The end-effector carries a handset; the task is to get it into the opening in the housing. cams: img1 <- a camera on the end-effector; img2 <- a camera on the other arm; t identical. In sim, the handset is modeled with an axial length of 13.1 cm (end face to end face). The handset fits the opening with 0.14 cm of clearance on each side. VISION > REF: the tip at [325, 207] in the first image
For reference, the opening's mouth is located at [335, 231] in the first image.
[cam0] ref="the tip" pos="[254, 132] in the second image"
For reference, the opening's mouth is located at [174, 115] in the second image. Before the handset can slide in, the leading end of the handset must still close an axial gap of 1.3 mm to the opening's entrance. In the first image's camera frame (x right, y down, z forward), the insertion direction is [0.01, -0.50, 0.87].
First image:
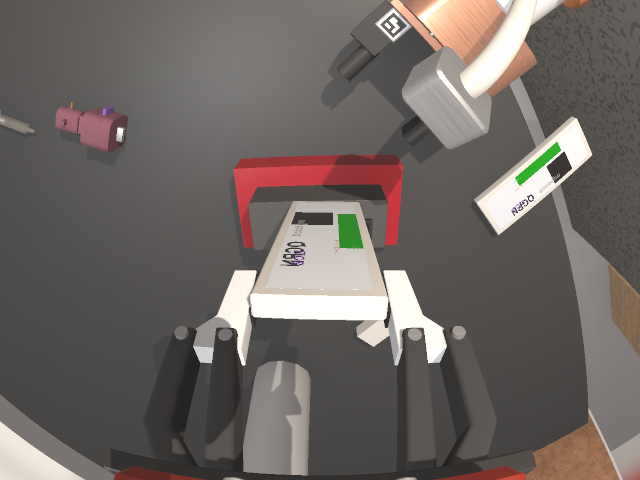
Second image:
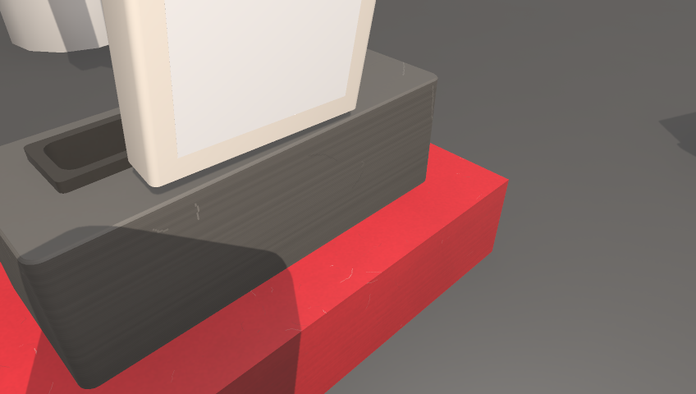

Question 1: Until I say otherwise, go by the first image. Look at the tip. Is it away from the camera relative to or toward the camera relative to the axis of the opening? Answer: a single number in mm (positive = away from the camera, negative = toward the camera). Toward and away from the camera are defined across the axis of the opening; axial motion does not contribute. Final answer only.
-18.9
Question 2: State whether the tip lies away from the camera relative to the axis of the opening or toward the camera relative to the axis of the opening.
toward
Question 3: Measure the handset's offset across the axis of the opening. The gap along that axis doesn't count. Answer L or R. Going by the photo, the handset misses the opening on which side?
L
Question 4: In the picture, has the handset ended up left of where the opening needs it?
Yes
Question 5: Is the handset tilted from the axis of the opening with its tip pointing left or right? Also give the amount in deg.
right, 1 degree
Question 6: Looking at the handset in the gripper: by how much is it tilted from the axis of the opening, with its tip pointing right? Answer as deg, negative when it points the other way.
1
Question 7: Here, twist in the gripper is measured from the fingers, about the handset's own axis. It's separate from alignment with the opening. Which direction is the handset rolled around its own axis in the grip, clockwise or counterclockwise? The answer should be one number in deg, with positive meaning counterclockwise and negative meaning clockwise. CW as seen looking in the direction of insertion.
0
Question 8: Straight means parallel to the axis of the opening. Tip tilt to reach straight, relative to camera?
10° toward the camera.
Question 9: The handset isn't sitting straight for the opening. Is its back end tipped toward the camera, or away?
Toward
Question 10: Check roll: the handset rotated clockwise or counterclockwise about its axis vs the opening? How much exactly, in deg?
clockwise, 2 degrees
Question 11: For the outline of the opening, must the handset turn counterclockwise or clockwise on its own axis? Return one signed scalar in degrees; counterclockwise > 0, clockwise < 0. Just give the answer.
2
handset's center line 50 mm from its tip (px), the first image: [324, 231]
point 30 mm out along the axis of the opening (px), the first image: [336, 253]
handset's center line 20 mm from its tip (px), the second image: [258, 34]
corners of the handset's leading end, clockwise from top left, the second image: [130, 161], [328, 90], [353, 109], [154, 188]
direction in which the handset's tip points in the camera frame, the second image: [-0.15, 0.72, 0.67]
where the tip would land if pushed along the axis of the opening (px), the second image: [254, 138]
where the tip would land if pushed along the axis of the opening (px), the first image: [325, 207]
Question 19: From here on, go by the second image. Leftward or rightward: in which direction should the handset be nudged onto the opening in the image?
Leftward
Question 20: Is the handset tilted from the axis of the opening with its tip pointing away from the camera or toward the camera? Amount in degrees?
away, 8 degrees
